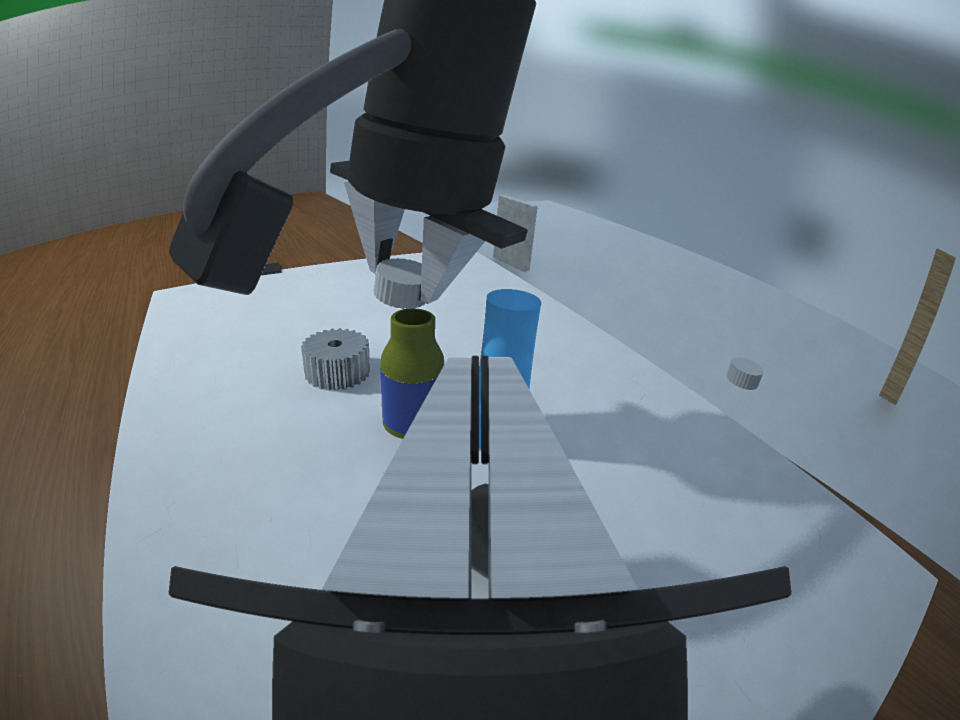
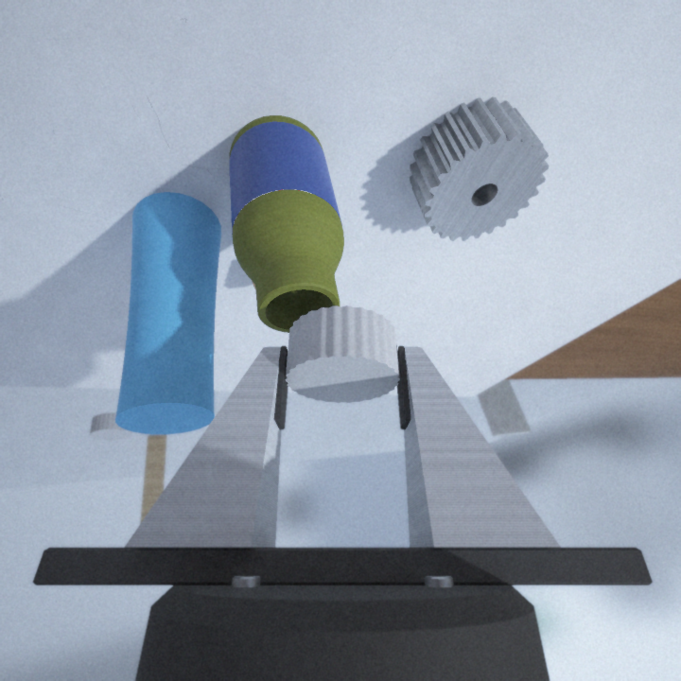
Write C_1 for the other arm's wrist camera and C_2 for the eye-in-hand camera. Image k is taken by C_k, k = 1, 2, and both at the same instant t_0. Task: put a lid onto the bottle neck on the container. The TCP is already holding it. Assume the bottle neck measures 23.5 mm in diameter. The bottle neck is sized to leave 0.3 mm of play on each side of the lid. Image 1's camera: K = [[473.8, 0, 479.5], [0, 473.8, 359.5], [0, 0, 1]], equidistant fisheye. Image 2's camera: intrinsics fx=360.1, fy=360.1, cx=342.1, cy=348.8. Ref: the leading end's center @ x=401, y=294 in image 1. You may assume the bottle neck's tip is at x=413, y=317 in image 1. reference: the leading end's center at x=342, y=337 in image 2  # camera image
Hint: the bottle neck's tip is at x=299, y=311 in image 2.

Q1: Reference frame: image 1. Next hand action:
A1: Tilt the lid's rear end 7° to the left and 7° away from the viewer, pivoting on its leading end. Move the lid 6 mm to the right and 9 mm toward the viewer. Then slide it straight on.

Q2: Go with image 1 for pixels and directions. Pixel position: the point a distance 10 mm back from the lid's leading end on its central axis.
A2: x=403, y=277

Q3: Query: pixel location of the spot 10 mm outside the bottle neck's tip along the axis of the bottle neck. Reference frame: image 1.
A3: x=413, y=299

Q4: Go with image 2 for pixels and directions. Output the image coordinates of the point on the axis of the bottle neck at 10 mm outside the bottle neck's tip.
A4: x=304, y=341

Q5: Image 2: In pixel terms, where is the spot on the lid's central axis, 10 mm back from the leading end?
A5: x=342, y=369

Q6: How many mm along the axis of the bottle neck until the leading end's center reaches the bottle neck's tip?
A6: 9 mm

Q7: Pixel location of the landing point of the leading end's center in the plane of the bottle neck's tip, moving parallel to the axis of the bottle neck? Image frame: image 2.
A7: x=337, y=310

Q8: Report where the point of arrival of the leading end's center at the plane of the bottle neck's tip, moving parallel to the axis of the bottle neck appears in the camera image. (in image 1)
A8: x=401, y=310

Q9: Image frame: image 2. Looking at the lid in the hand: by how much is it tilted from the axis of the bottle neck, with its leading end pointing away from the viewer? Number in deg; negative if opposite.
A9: 1
